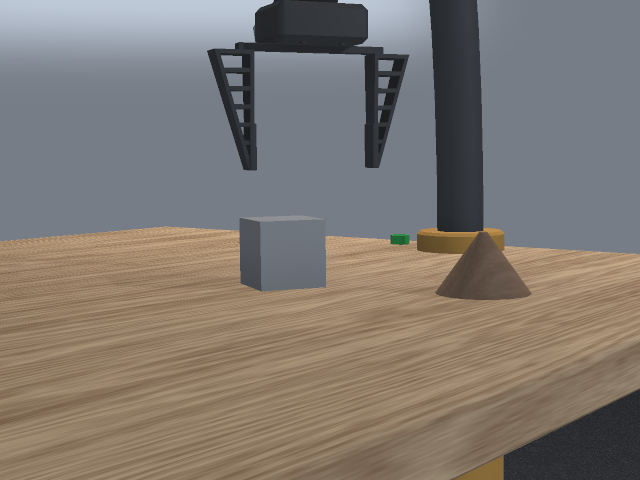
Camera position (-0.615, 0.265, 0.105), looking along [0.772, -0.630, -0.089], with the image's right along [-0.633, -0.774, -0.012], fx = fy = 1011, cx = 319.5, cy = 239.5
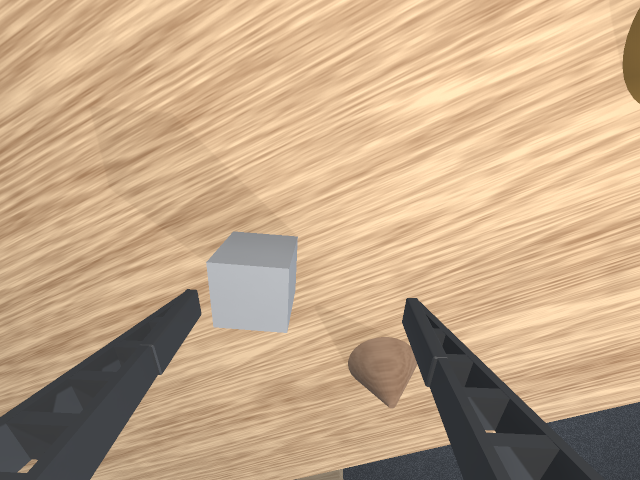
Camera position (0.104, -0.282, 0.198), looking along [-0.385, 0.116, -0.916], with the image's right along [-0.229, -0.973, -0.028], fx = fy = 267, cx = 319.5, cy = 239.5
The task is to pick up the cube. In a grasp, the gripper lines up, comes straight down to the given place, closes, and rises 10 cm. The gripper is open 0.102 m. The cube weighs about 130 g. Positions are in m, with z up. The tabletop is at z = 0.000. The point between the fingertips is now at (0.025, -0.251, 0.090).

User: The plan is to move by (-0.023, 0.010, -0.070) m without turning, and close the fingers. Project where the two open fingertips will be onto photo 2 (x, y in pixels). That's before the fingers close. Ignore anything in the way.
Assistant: (238, 272) and (369, 277)

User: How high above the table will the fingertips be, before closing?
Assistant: 0.020 m

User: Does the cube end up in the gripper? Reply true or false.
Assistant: false

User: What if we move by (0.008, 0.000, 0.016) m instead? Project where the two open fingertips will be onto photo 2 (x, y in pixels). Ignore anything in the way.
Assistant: (176, 310) and (411, 320)

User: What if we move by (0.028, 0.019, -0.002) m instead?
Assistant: (141, 259) and (355, 267)

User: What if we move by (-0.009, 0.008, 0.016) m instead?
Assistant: (177, 342) and (398, 352)

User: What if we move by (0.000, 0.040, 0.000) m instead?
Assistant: (128, 315) and (324, 323)
